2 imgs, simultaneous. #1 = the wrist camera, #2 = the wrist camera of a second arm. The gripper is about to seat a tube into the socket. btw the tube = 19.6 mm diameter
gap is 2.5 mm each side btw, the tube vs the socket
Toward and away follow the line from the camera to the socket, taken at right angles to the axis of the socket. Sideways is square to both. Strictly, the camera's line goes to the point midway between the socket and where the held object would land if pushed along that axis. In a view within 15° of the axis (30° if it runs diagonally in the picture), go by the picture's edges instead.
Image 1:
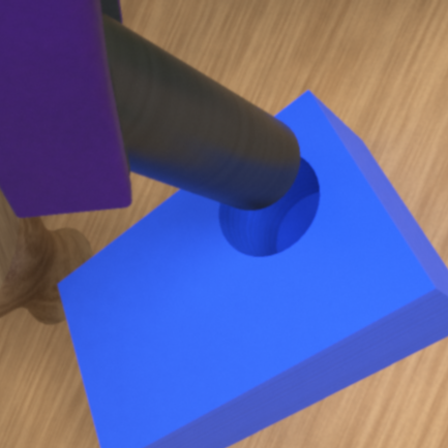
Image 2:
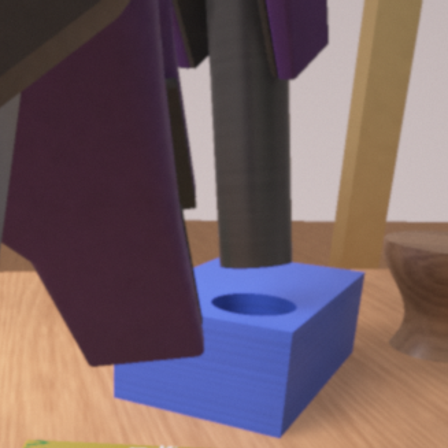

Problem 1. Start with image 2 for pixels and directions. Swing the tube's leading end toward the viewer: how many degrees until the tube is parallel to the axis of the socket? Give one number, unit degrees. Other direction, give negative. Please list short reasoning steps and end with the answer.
If it were straight, the tube would be seen about 78° from end-on
It's seen about 83° from end-on
Its back end leans 83 - 78 = 5° away from the viewer, so its leading end points toward the viewer
=> -5

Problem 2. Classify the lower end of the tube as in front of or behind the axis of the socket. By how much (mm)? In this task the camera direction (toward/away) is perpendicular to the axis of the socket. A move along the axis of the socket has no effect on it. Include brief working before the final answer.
Image 2: leading end at (255, 263), socket at (253, 303)
Image 1: leading end at (254, 163), socket at (266, 203)
Let g be the gap along the axis, d the offset away from image 2's camera, and s the offset to the right in image 2
s ≈ -0.4 mm
In image 2 it looks 10.8 mm out along the axis: 0.97 g + 0.26 d = 10.8
In image 1 it looks -5.5 mm across the axis (down is positive): 0.99 d - 0.11 s = -5.5
Solving: g = 12.6 mm, d = -5.6 mm
=> 5.6 mm in front
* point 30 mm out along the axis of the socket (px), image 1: (187, 154)
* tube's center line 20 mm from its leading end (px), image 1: (202, 139)
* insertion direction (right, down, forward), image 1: [0.68, 0.26, 0.69]
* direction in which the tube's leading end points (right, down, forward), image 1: [0.66, 0.12, 0.74]
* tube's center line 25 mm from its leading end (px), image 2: (252, 166)
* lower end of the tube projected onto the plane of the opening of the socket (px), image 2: (251, 309)
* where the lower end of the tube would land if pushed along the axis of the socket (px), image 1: (284, 183)
